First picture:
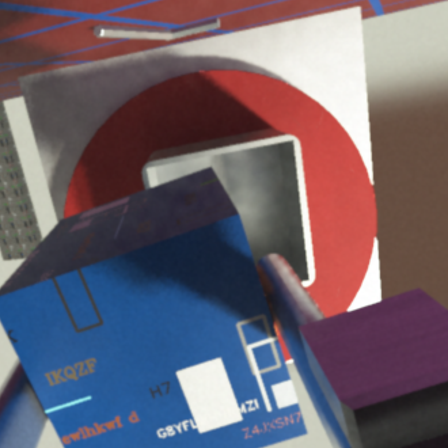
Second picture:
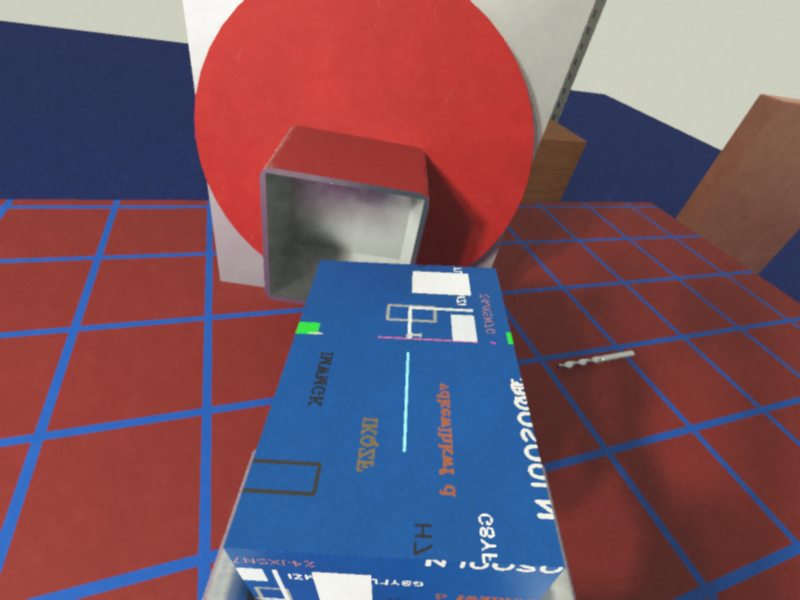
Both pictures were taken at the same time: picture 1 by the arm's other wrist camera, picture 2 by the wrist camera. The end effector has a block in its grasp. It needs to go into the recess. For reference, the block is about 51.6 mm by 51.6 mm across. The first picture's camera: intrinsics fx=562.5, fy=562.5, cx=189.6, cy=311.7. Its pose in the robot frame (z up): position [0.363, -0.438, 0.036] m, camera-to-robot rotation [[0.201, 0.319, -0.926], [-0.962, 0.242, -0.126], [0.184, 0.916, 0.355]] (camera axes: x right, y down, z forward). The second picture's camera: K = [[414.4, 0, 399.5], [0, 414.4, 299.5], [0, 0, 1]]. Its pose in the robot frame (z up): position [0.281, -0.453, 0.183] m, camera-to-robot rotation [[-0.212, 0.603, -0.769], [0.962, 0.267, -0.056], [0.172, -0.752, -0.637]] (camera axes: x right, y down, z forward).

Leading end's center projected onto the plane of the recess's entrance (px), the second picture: [405, 261]
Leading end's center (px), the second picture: [404, 327]
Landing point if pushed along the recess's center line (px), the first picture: [166, 239]
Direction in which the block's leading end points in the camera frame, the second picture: [0.04, -0.64, 0.77]
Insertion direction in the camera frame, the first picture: [-0.01, -0.36, 0.93]
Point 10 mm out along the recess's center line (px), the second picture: [336, 266]
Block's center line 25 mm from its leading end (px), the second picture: [401, 387]
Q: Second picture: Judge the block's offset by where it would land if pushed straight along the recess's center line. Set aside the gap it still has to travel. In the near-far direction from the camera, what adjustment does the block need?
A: Move it nearer the camera.
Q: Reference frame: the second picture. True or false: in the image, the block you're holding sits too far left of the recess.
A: False
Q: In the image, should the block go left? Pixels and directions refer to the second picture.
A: Yes
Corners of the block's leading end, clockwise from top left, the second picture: [320, 259], [495, 268], [471, 381], [333, 374]
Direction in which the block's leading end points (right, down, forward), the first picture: [-0.03, -0.36, 0.93]
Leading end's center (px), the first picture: [162, 266]
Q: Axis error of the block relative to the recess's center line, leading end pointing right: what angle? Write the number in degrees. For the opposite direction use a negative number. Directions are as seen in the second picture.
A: +1
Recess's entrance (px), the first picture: [231, 226]
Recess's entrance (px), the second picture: [340, 252]
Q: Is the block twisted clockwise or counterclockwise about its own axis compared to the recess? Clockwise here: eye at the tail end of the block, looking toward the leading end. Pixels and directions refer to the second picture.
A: Counterclockwise
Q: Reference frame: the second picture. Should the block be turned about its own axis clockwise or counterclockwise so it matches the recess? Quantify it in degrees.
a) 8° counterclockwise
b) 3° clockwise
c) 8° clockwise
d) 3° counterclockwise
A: c
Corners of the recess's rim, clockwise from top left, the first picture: [146, 168], [293, 139], [310, 280], [175, 304]
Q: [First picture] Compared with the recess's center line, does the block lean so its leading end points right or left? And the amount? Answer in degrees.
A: 1° left
